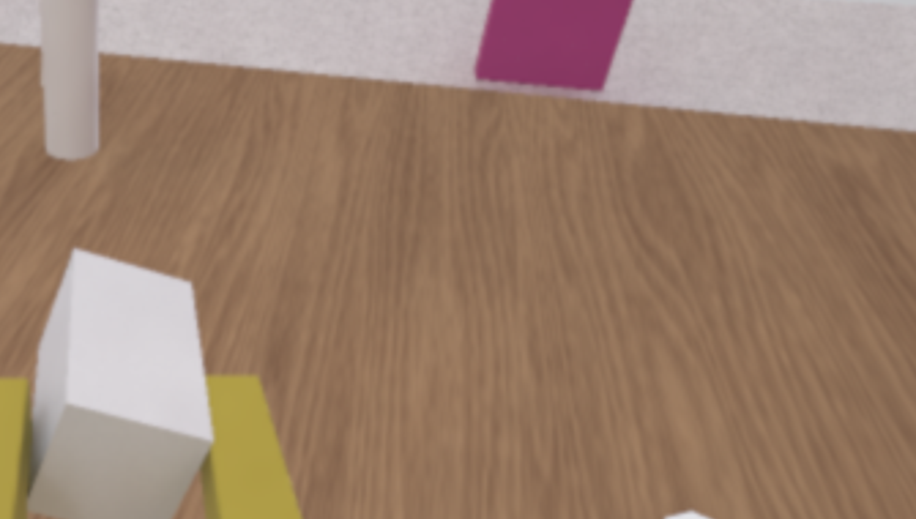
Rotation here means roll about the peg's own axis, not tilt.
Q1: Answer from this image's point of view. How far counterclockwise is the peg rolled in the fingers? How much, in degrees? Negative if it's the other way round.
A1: -20

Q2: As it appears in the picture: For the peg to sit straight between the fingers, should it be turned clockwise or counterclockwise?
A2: counterclockwise

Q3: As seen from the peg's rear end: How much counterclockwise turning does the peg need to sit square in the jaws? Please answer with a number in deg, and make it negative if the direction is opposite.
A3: 20
